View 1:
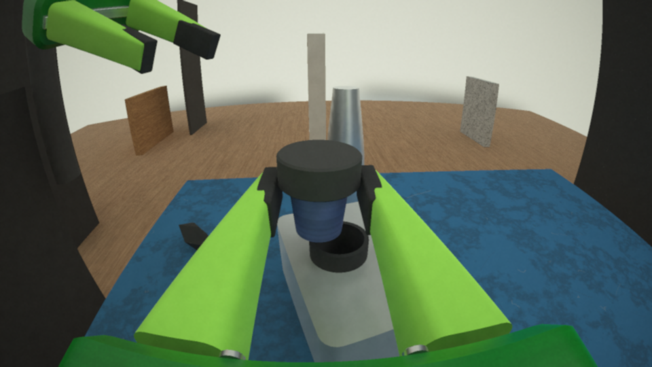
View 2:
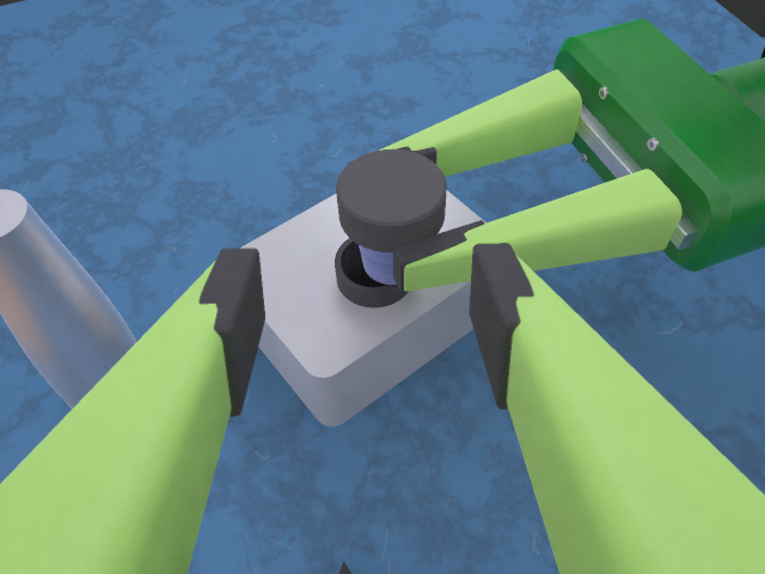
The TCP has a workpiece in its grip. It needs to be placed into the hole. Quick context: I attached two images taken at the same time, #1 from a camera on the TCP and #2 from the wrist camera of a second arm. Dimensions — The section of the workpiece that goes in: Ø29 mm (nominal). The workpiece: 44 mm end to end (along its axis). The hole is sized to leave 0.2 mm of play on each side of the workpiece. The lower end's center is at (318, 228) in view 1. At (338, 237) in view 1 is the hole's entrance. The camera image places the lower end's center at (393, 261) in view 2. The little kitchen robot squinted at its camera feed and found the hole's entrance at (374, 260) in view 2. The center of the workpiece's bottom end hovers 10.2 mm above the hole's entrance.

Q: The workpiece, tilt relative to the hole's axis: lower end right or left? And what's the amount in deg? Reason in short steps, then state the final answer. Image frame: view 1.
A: Lower end at (318, 228)
30 mm back along its center line: (319, 178)
If it were straight, that would be at (317, 178)
The difference has a component of 1.7 px right
At about 2.04 px/mm, that's 1.7 / 2.04 = 0.8 mm
Its upper end leans asin(0.8 / 30) = 2° that way, so its lower end points left
=> Left, 2°

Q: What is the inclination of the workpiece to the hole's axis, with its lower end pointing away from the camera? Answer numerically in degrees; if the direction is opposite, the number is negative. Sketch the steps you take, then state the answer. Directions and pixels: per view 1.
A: If it were straight, the workpiece would be seen about 54° from end-on
It's seen about 54° from end-on
Its upper end leans 54 - 54 = 0°
=> 0

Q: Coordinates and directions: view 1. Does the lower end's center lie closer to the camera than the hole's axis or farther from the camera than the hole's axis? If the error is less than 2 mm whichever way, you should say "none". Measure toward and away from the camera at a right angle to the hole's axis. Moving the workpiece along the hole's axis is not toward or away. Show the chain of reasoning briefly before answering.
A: View 1: lower end at (318, 228), hole at (338, 237)
View 2: lower end at (393, 261), hole at (374, 260)
Let g be the gap along the axis, d the offset away from view 1's camera, and s the offset to the right in view 1
s ≈ -11.3 mm
In view 1 it looks 4.9 mm out along the axis: 0.79 g + 0.61 d + 0.03 s = 4.9
In view 2 it looks 7.8 mm across the axis (right is positive): -0.96 d - 0.29 s = 7.8
Solving: g = 10.3 mm, d = -4.7 mm
=> Closer

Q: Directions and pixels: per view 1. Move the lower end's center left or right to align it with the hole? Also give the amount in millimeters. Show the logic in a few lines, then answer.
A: Lower end at (318, 228), hole at (338, 237)
Gap along the axis ≈ 10.2 mm
Pushed straight in, it lands at (319, 242)
Its miss has a component of 19.9 px left
Scale that way ≈ 1.76 px/mm
Offset = 19.9 / 1.76 = 11.3 mm
=> Right, 11.3 mm
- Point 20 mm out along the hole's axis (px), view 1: (339, 208)
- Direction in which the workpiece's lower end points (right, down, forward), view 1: [-0.02, 0.89, 0.45]
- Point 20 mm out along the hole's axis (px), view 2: (372, 229)
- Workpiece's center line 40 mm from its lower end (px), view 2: (391, 190)
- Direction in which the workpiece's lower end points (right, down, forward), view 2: [0.03, 0.62, 0.78]
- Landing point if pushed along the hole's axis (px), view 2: (393, 276)

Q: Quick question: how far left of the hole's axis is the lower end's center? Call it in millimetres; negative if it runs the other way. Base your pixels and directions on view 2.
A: -8.0

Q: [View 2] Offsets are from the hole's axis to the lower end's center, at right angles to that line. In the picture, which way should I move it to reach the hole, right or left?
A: left
